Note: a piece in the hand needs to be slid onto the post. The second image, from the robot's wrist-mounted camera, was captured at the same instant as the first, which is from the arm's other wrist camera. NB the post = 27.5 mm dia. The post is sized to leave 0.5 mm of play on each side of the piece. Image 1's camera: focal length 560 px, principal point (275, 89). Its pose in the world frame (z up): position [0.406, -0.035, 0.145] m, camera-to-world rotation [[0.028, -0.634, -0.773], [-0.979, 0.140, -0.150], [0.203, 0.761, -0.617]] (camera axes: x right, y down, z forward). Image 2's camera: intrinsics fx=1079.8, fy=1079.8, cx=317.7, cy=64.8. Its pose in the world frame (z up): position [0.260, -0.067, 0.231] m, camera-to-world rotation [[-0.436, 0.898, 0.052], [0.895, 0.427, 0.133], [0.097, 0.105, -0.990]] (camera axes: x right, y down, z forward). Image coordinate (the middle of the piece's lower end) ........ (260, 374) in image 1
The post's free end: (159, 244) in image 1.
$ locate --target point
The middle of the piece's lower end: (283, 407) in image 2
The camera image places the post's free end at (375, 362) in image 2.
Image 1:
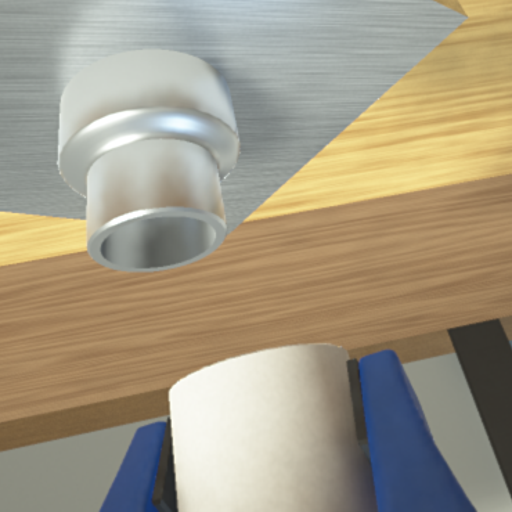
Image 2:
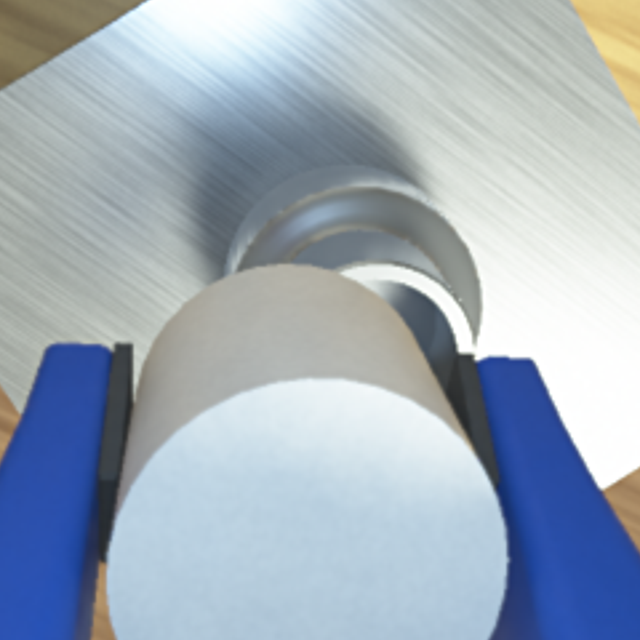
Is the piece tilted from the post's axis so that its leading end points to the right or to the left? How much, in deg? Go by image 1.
0°

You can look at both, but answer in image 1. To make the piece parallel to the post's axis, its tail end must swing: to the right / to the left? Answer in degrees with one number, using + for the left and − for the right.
0

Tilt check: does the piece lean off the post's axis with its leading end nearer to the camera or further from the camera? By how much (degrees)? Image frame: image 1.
0°

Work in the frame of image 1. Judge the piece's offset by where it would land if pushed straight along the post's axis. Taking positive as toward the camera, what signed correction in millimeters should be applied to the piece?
-1 mm
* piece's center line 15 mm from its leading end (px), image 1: (278, 477)
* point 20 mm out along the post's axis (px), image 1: (168, 349)
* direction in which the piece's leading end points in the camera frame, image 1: [-0.20, -0.76, 0.62]
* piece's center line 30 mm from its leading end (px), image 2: (309, 568)
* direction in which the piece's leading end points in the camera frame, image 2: [-0.10, -0.11, 0.99]
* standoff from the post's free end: 27 mm
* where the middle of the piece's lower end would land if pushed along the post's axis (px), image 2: (270, 319)
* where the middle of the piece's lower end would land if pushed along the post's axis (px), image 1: (235, 229)
